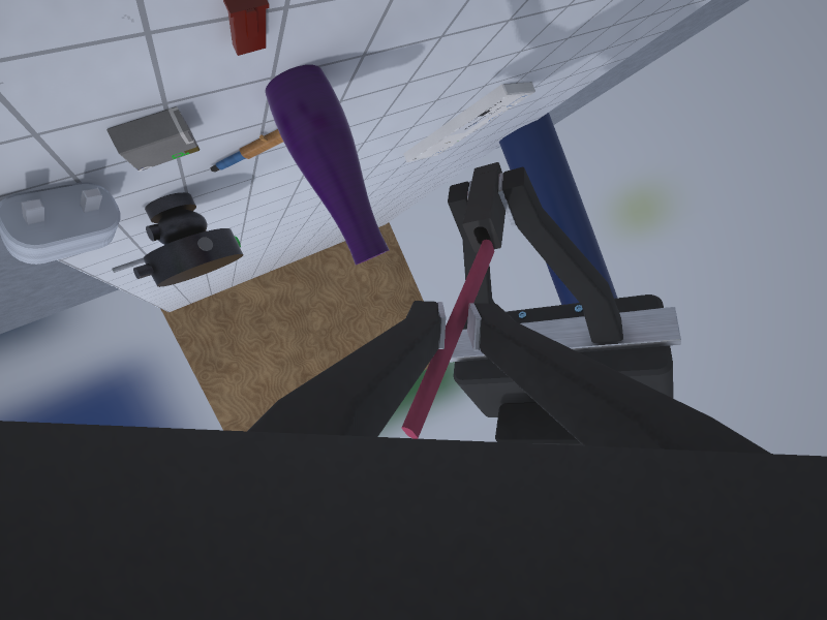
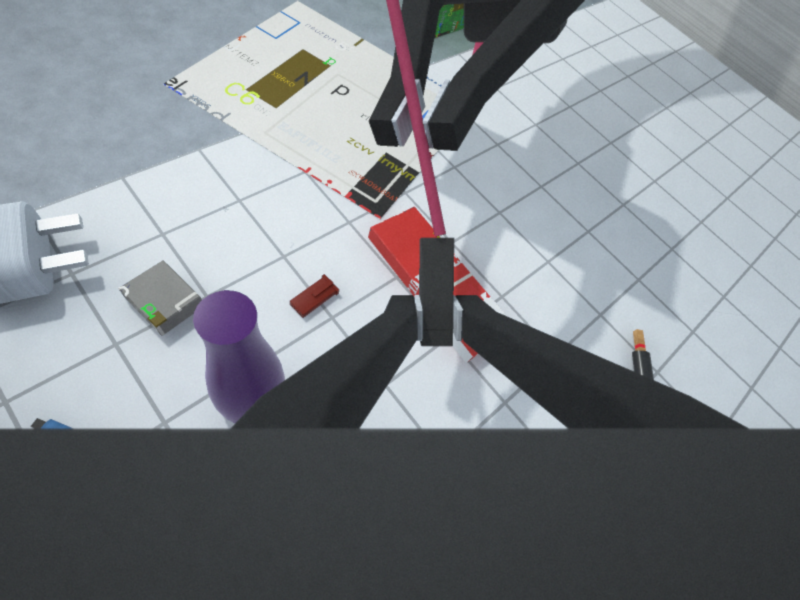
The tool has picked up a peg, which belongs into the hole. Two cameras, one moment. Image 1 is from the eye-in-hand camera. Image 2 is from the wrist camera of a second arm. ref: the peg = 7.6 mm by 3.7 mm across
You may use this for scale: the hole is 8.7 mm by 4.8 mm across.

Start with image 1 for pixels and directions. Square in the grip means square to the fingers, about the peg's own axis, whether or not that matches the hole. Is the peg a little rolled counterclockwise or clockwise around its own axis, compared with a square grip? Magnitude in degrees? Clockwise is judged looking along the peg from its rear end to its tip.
Counterclockwise, 22°
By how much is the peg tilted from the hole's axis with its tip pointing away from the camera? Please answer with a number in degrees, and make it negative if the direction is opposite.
-6
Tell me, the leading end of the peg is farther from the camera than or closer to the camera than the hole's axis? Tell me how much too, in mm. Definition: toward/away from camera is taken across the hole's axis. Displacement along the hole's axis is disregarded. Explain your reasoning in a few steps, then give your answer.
Image 1: tip at (488, 246), hole at (482, 236)
Image 2: tip at (440, 235), hole at (436, 238)
Let g be the gap along the axis, d the offset away from image 1's camera, and s the offset to the right in image 1
s ≈ 2.9 mm
In image 1 it looks 3.6 mm out along the axis: 0.66 g + 0.75 d - 0.01 s = 3.6
In image 2 it looks 1.0 mm out along the axis: 1.0 g + 0.04 d + 0.01 s = 1.0
Solving: g = 0.8 mm, d = 4.1 mm
Answer: Farther, 4.1 mm
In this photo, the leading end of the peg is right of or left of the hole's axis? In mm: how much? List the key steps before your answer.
Tip at (488, 246), hole at (482, 236)
Gap along the axis ≈ 0.8 mm
Pushed straight in, it lands at (488, 245)
Its miss has a component of 7.8 px right
Scale that way ≈ 2.73 px/mm
Offset = 7.8 / 2.73 = 2.9 mm
Answer: Right, 2.9 mm
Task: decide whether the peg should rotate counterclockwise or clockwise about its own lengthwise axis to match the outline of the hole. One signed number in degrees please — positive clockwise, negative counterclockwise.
-5
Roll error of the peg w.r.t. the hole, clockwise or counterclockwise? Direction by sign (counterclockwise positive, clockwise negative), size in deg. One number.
-5
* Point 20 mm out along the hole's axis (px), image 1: (475, 275)
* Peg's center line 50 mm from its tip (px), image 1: (441, 358)
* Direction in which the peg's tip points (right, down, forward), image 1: [0.38, -0.78, 0.50]
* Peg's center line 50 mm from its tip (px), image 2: (408, 77)
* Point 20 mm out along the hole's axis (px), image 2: (436, 177)
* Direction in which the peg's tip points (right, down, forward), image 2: [0.21, 0.97, 0.11]
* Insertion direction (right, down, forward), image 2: [0.00, 0.99, 0.10]
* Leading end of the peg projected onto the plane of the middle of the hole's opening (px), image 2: (440, 237)
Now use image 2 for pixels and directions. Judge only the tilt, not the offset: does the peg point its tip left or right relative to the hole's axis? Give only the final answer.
Right
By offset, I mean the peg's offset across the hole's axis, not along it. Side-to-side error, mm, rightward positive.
1.4 mm
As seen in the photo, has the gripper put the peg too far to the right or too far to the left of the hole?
It has put it too far to the right.
